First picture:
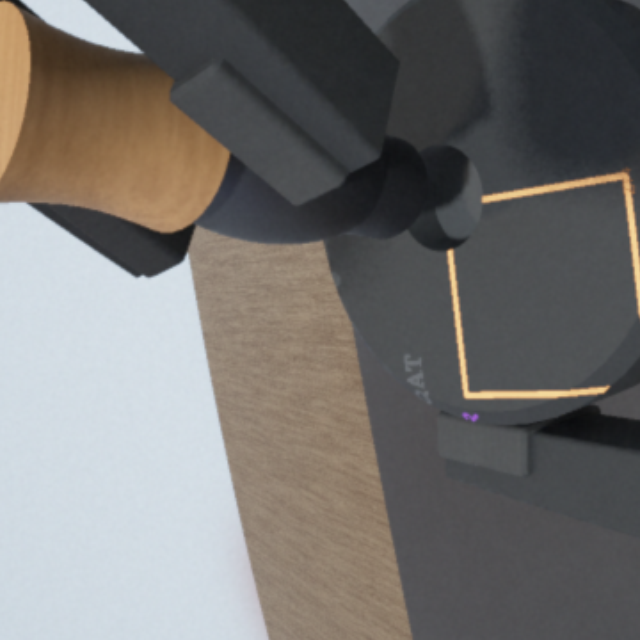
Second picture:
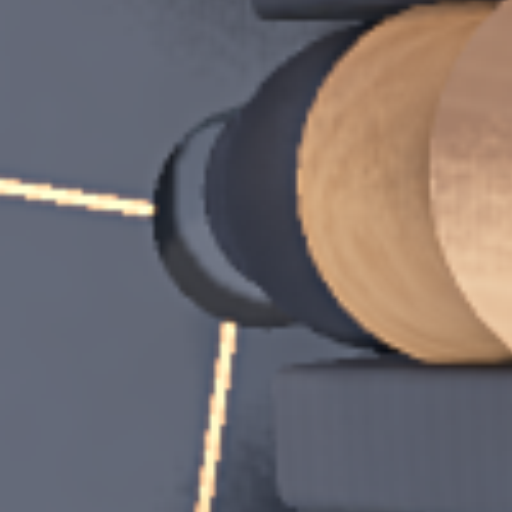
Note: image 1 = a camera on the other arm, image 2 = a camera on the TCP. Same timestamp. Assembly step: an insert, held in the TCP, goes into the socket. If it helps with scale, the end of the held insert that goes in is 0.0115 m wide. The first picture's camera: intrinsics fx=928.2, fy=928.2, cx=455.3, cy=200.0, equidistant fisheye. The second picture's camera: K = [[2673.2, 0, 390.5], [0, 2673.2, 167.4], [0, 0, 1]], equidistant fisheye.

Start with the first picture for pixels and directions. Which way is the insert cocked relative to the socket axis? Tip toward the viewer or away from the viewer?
away

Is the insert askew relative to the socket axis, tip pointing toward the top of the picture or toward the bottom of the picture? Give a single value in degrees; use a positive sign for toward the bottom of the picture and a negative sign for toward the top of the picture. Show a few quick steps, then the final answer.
Tip at [388, 188]
30 mm back along its center line: [178, 144]
If it were straight, that would be at [164, 188]
The difference has a component of 43.5 px toward the top of the picture
At about 11.27 px/mm, that's 43.5 / 11.27 = 3.9 mm
Its back end leans asin(3.9 / 30) = 7° that way, so its tip points toward the bottom of the picture
So: +7

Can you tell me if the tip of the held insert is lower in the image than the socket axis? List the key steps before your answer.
Tip at [388, 188], socket at [439, 197]
Gap along the axis ≈ 7.9 mm
Pushed straight in, it lands at [433, 188]
Its miss has a component of 9.5 px toward the top of the picture
Scale that way ≈ 8.46 px/mm
Offset = 9.5 / 8.46 = 1.1 mm
So: no

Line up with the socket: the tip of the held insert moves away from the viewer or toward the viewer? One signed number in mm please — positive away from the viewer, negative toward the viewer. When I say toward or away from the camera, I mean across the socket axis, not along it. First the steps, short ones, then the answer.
Tip at [388, 188], socket at [439, 197]
Gap along the axis ≈ 7.9 mm
Pushed straight in, it lands at [433, 188]
Its miss has a component of 5.7 px away from the viewer
Scale that way ≈ 6.54 px/mm
Offset = 5.7 / 6.54 = 0.9 mm
So: -0.9
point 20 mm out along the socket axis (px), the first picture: [315, 199]
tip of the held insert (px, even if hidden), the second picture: [307, 191]
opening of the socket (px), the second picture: [264, 215]
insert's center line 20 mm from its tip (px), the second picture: [410, 185]
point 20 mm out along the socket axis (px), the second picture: [312, 174]
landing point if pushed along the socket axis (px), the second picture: [288, 206]

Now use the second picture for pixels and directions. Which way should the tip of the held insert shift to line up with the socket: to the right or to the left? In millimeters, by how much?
1.3 mm left

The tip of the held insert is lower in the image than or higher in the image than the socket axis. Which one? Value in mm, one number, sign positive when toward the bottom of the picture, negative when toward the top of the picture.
-0.5

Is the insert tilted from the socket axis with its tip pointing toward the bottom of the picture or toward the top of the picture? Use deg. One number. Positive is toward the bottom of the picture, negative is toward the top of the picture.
-5

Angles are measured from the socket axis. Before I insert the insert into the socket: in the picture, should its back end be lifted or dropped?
Lifted
